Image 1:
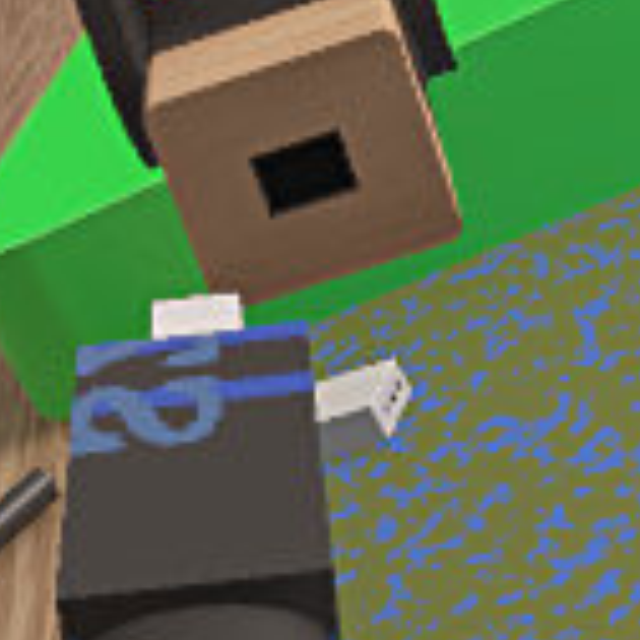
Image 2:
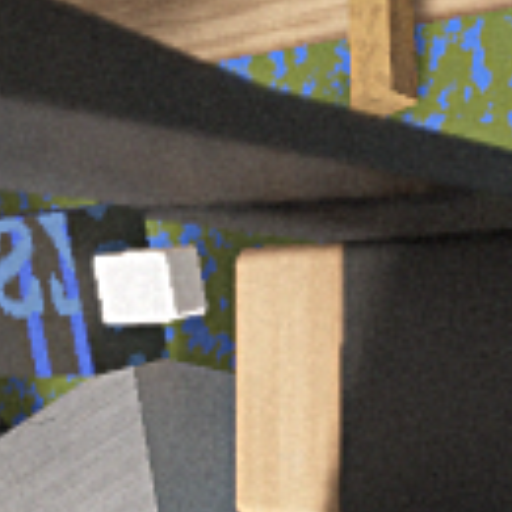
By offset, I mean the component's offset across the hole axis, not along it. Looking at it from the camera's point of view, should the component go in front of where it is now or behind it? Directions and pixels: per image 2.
front
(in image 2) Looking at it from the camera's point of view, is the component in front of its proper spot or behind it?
behind
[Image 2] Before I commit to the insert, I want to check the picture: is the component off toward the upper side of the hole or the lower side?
It's off toward the upper side in the picture.
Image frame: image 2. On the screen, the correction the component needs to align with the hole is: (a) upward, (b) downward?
(b) downward
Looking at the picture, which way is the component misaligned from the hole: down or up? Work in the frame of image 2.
Up
